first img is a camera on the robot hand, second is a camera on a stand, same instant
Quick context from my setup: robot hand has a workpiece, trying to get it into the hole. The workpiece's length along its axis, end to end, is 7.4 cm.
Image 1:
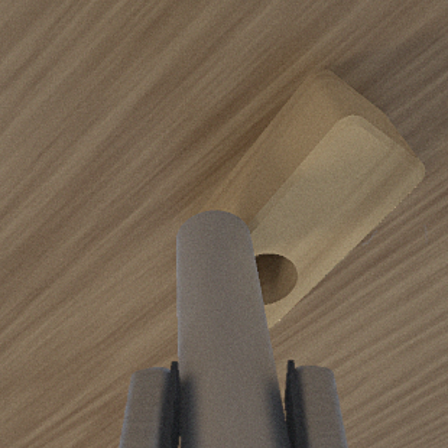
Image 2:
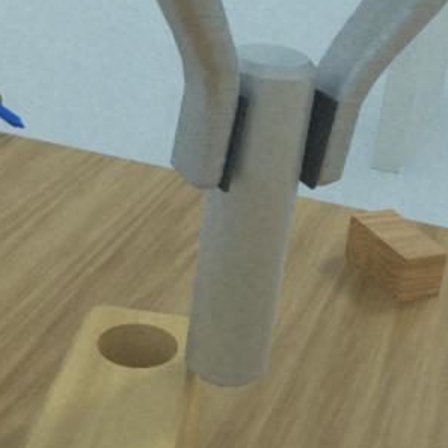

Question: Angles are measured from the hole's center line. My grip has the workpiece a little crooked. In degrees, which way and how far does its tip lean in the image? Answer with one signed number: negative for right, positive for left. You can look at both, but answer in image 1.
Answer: -2°
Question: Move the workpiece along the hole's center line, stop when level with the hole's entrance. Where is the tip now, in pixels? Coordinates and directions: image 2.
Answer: (224, 371)
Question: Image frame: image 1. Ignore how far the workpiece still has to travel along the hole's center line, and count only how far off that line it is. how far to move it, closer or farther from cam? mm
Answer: farther, 19.5 mm
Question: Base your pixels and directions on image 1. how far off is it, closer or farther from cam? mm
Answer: closer, 19.5 mm
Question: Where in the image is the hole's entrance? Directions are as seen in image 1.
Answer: (263, 280)
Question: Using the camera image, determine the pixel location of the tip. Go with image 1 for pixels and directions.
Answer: (213, 236)
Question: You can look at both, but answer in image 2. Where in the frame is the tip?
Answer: (224, 368)
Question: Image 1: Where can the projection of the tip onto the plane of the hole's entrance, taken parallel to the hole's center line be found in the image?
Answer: (212, 234)
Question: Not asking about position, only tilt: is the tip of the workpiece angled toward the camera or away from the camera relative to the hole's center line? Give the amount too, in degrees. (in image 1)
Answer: Away, 1°
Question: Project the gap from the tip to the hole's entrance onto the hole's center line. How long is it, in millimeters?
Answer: 0.9 mm
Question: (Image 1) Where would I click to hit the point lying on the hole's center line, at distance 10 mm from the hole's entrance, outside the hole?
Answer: (270, 305)
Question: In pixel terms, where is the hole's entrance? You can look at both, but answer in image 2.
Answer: (137, 345)
